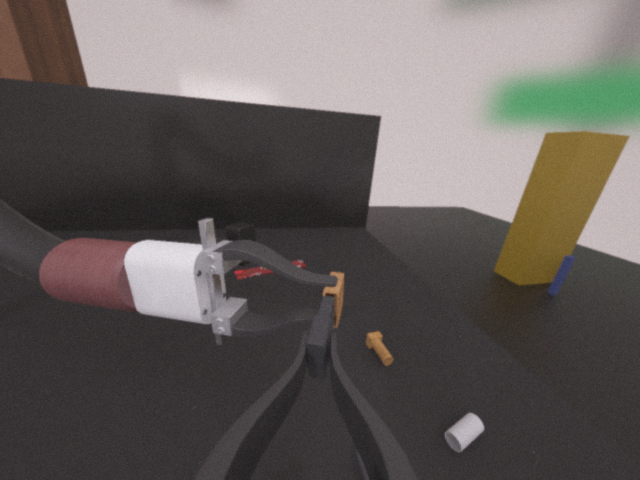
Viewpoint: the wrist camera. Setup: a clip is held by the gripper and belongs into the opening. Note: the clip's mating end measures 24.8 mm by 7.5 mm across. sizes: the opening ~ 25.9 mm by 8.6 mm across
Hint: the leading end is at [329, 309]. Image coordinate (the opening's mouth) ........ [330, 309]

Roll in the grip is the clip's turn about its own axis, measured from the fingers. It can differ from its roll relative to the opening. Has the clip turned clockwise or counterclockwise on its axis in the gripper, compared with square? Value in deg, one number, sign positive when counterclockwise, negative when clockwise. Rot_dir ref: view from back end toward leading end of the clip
2
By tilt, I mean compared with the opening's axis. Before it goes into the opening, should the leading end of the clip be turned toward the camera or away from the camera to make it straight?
away
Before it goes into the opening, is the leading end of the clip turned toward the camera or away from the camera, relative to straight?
toward
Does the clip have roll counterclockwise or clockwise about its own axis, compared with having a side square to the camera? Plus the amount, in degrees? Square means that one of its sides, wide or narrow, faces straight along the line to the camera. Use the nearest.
11 degrees counterclockwise
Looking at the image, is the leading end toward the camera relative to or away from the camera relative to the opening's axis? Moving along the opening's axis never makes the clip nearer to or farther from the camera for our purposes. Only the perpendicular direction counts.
toward
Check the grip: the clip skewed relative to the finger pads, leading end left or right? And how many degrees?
9 degrees right
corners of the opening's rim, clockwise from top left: [324, 292], [337, 294], [336, 326], [324, 324]
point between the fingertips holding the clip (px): [319, 340]
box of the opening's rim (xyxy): [324, 292, 337, 326]
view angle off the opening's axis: 35 degrees
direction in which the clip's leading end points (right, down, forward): [0.21, -0.45, 0.87]
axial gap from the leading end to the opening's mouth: 7 mm
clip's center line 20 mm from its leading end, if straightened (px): [323, 328]
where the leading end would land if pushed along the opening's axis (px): [330, 304]
